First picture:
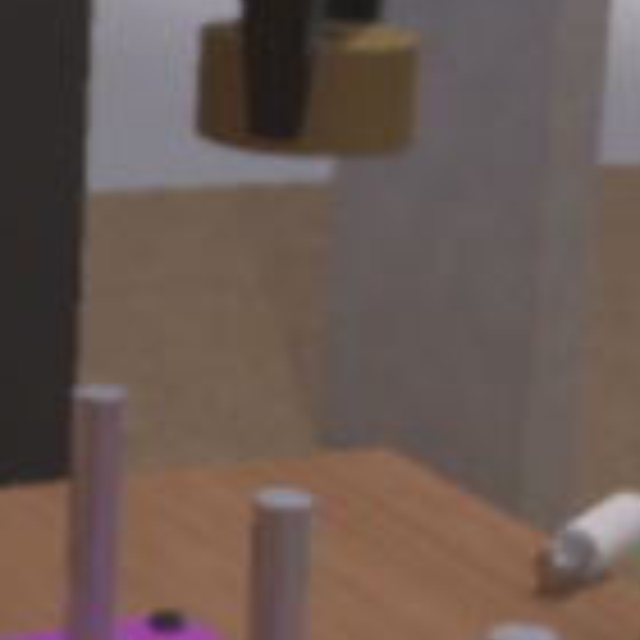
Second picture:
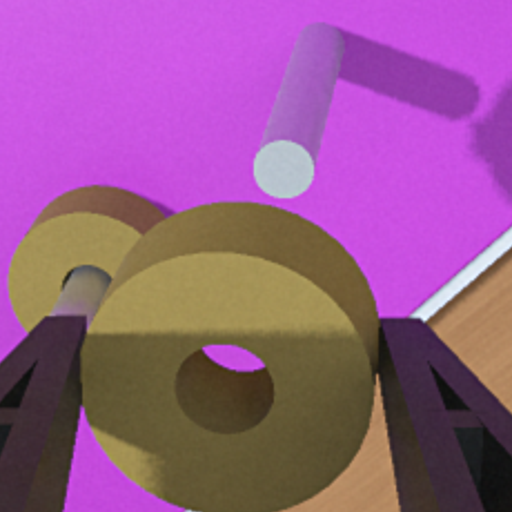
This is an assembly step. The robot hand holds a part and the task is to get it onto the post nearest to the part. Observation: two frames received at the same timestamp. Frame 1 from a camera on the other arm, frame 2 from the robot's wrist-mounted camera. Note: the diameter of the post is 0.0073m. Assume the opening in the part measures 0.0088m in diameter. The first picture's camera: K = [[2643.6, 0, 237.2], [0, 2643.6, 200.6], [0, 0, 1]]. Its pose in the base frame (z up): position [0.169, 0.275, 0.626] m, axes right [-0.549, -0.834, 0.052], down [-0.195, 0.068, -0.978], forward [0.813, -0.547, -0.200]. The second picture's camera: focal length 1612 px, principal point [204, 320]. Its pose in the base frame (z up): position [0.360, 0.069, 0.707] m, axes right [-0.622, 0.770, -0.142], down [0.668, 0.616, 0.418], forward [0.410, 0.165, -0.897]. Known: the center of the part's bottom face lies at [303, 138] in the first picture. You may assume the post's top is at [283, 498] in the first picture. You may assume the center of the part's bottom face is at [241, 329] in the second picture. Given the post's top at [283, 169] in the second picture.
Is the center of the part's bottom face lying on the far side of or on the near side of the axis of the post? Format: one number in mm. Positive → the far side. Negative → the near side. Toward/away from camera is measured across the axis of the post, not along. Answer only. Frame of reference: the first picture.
-0.5
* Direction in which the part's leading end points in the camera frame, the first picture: [-0.05, 0.98, 0.20]
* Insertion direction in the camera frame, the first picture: [-0.05, 0.98, 0.20]
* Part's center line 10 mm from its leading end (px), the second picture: [228, 377]
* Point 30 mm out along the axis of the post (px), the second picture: [254, 267]
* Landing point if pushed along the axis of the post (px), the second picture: [287, 169]
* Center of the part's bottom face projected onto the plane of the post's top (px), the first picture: [282, 499]
